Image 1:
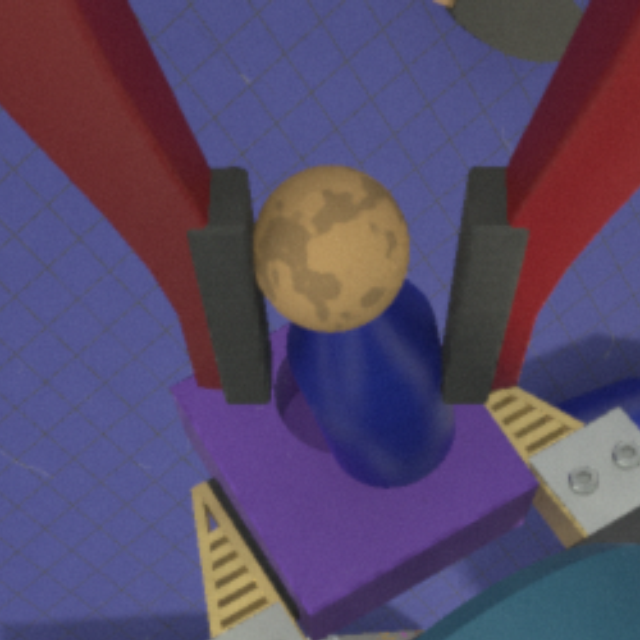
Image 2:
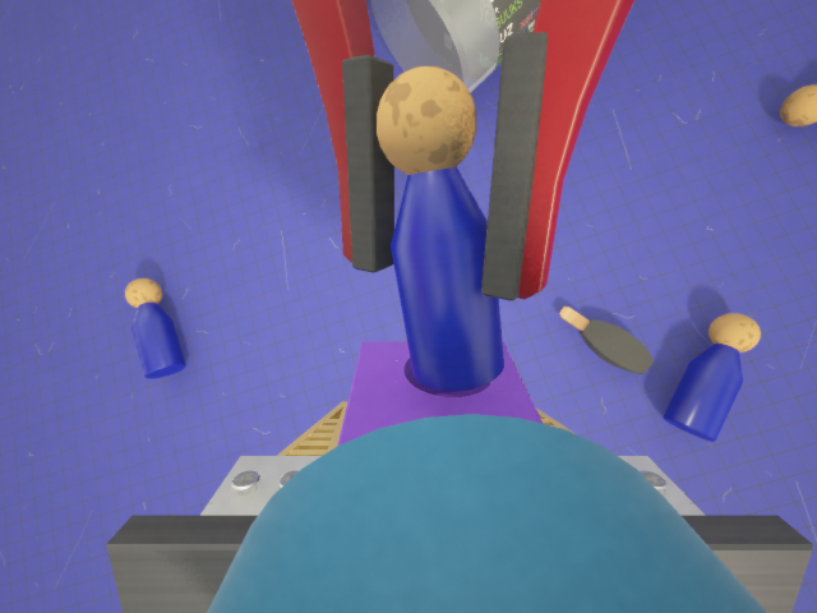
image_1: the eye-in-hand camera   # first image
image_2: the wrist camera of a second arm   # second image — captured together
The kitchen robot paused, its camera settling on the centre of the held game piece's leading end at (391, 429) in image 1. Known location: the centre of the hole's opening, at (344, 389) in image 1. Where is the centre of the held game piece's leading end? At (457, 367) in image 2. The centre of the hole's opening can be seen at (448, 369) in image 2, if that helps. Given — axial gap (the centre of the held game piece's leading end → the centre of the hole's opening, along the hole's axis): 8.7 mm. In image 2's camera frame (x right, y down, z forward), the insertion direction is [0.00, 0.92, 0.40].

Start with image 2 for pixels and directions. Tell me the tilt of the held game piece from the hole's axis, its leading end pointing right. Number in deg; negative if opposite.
10
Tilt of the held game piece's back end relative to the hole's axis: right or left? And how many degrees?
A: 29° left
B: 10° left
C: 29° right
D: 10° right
B
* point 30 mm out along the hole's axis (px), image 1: (343, 279)
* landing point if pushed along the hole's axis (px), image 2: (455, 402)
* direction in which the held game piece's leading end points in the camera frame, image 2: [0.16, 0.93, 0.32]
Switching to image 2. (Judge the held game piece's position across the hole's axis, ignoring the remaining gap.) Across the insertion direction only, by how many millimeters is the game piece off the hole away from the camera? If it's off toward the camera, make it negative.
-12.6 mm
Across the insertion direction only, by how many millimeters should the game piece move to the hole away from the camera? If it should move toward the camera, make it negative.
+12.6 mm
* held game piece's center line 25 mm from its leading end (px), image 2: (442, 246)
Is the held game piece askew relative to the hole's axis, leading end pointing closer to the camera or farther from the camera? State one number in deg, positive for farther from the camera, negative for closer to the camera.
-3
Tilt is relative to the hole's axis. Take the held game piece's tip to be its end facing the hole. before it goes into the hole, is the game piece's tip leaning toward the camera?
yes
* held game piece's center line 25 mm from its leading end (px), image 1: (362, 344)
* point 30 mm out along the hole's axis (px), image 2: (454, 249)
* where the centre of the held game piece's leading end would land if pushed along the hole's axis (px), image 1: (389, 454)
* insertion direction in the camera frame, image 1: [0.03, 0.27, 0.96]
